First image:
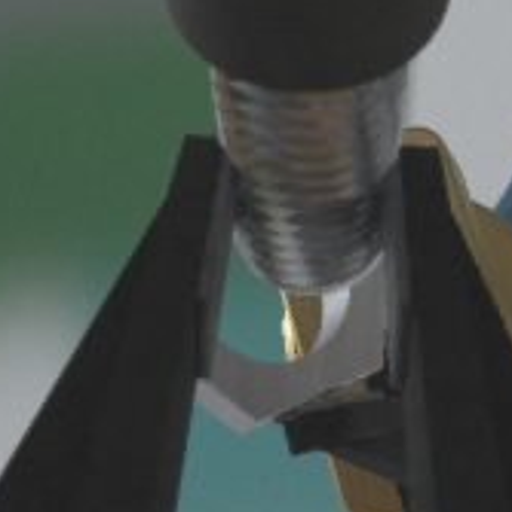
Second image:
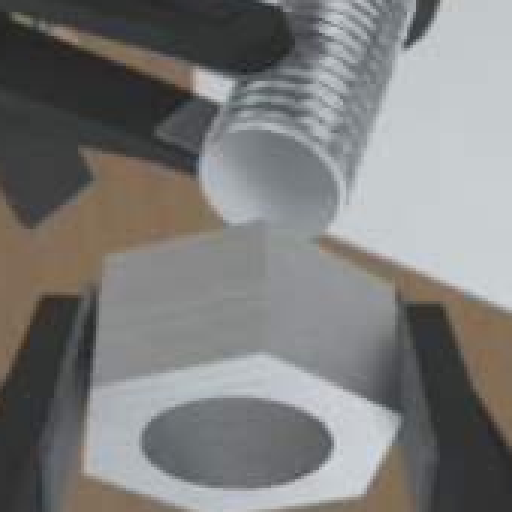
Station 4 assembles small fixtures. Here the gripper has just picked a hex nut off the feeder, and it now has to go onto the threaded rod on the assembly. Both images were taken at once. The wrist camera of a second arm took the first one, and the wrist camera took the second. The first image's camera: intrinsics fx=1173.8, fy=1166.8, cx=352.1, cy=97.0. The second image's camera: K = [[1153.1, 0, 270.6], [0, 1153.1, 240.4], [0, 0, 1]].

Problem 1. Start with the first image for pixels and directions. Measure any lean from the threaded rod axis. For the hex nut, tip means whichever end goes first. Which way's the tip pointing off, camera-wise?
Toward the camera.

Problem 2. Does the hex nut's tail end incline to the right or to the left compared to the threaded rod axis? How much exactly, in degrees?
Left, 11 deg
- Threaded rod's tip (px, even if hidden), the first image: [312, 226]
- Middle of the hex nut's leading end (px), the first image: [274, 284]
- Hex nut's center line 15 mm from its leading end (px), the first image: [257, 305]
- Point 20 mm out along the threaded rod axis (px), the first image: [313, 293]
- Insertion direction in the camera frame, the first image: [0.02, -0.56, -0.83]
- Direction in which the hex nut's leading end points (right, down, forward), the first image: [0.23, -0.35, -0.91]
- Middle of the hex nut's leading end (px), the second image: [240, 315]
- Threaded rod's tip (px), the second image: [269, 187]
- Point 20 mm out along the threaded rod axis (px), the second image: [220, 299]
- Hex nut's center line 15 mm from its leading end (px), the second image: [237, 429]
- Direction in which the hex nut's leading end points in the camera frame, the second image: [0.00, -0.78, 0.62]
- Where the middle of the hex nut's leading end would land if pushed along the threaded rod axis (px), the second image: [279, 219]
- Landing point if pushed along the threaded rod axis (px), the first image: [270, 226]

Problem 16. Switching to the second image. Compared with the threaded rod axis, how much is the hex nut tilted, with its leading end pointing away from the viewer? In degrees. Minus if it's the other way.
-4
